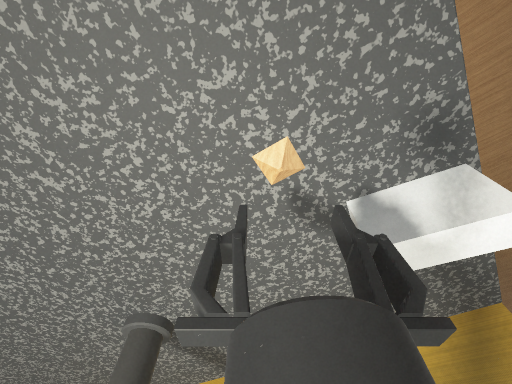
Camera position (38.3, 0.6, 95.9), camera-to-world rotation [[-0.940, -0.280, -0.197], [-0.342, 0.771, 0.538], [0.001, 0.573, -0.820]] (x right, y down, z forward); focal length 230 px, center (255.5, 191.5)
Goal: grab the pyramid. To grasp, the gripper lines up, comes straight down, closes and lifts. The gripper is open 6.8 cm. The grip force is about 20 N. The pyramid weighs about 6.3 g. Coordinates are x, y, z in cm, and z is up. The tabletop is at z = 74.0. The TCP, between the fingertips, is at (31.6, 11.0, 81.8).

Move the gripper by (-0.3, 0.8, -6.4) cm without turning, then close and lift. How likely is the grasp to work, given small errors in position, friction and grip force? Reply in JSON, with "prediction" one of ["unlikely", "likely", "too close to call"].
{"prediction": "unlikely"}

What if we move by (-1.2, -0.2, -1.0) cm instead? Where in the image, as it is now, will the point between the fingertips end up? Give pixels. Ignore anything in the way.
(302, 208)

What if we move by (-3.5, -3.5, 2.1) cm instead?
(362, 211)

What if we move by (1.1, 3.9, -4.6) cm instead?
(259, 210)

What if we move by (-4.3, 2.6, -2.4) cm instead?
(315, 229)

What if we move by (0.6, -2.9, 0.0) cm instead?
(299, 183)

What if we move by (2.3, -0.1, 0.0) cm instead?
(263, 205)

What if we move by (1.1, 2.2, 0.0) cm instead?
(267, 229)
